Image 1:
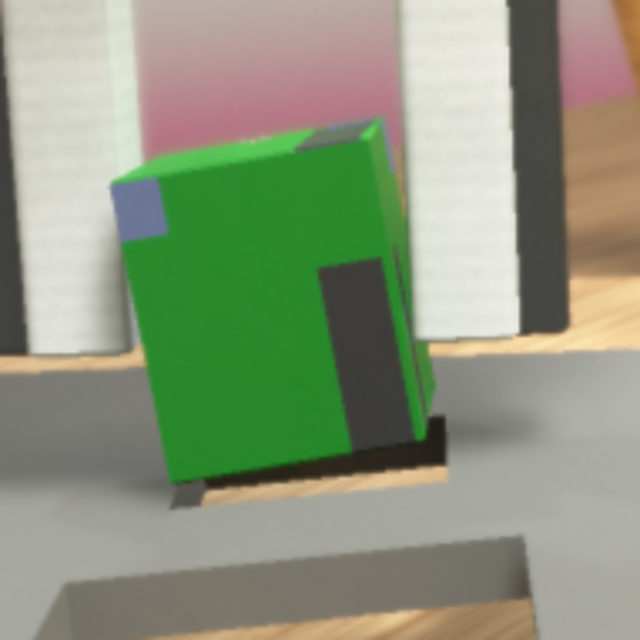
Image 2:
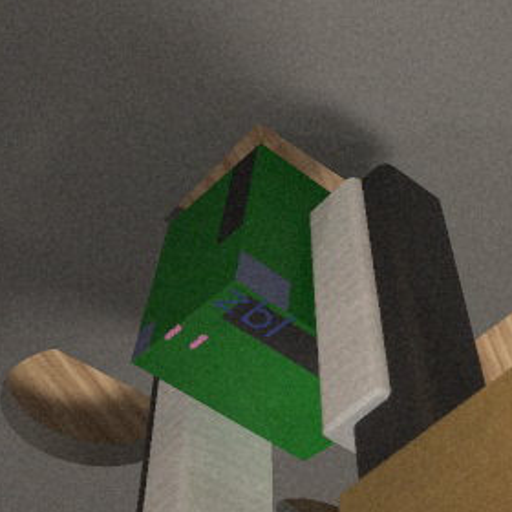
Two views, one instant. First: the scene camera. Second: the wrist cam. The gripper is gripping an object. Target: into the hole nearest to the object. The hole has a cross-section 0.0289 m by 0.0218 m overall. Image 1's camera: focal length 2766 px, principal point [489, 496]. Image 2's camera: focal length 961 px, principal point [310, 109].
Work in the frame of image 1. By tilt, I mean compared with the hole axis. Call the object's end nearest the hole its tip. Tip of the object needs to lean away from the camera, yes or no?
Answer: Yes

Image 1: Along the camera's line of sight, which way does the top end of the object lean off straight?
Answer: Away from the camera

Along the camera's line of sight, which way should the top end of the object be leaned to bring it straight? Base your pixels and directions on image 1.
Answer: Toward the camera

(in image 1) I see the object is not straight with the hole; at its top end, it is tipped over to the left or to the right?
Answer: It is tipped to the left.

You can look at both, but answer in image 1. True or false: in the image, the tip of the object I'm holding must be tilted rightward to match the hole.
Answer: False
